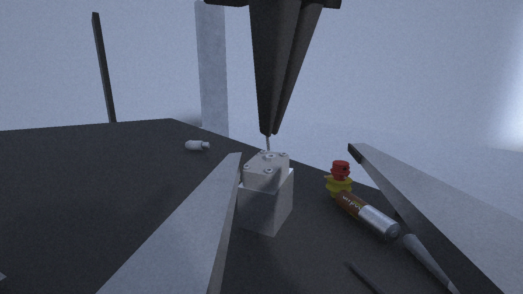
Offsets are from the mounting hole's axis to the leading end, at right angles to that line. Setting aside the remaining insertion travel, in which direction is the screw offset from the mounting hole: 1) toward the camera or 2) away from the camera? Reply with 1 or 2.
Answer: 1
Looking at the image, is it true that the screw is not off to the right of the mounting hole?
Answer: Yes
